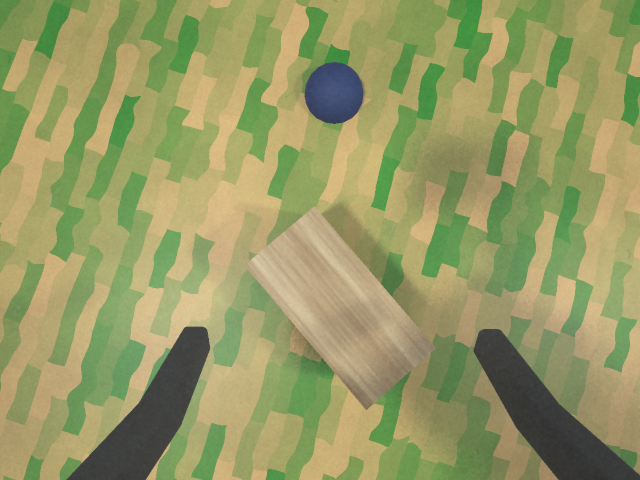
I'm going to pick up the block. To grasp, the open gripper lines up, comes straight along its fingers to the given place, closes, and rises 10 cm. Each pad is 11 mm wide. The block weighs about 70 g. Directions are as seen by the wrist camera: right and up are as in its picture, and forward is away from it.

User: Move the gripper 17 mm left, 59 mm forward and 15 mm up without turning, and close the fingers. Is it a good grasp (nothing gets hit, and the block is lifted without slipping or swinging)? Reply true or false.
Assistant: false

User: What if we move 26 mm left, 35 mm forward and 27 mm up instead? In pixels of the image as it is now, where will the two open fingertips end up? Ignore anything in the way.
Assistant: (172, 251) and (376, 254)

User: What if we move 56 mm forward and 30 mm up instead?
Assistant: (246, 243) and (423, 245)

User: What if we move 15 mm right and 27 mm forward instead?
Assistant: (267, 320) and (482, 322)

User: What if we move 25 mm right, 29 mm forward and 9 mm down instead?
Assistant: (294, 341) and (506, 343)

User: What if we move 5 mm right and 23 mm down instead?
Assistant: (223, 411) and (489, 412)

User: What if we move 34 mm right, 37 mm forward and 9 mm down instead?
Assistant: (316, 334) and (516, 336)
